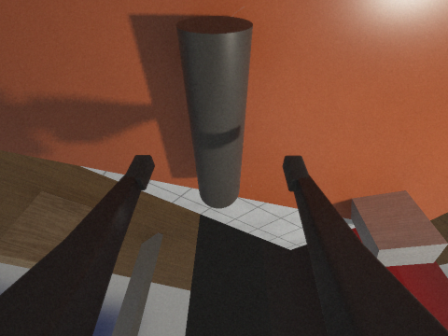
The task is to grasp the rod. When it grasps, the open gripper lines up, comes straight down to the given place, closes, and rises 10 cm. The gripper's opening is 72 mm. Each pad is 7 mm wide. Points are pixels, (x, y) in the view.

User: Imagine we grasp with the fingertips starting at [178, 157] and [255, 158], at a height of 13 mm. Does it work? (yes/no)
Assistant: yes
